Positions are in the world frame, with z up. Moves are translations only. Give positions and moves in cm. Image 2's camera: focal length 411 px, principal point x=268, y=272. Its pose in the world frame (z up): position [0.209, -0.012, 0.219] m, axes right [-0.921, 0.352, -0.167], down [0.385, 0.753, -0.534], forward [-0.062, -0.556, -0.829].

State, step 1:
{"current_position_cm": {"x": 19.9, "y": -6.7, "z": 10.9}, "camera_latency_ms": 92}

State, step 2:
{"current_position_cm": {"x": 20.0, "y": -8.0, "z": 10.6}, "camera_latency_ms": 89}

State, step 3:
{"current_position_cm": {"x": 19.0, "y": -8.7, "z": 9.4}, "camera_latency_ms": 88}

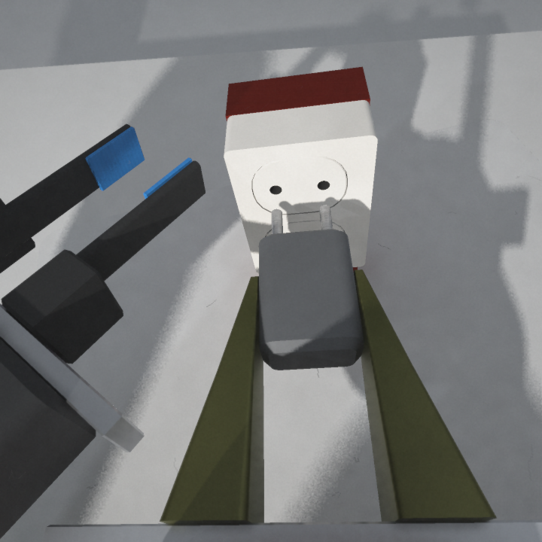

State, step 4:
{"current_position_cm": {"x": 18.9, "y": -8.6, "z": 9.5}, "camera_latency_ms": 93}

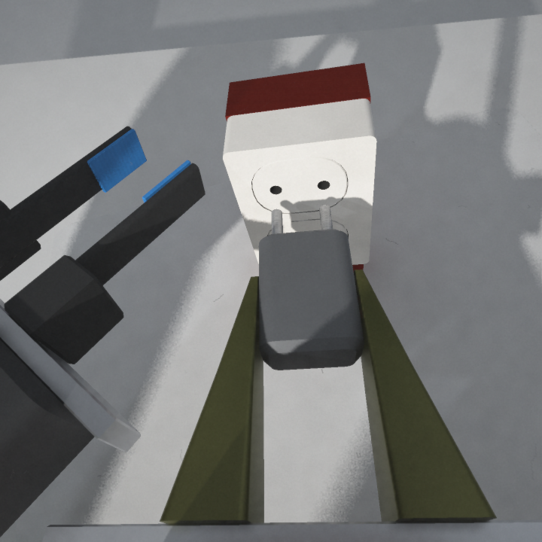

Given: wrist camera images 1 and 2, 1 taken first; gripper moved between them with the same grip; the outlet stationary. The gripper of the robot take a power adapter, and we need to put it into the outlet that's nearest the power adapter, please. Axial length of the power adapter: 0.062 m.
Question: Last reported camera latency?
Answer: 93 ms

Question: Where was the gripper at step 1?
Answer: {"x": 19.9, "y": -6.7, "z": 10.9}

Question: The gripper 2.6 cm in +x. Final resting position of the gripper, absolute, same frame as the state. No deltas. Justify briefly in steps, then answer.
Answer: Now at {"x": 18.9, "y": -8.6, "z": 9.5}
Move by {"x": 2.6, "y": 0.0, "z": 0.0}
x: 18.9 + 2.6 = 21.5
y: -8.6 + 0.0 = -8.6
z: 9.5 + 0.0 = 9.5
Final answer: {"x": 21.5, "y": -8.6, "z": 9.5}
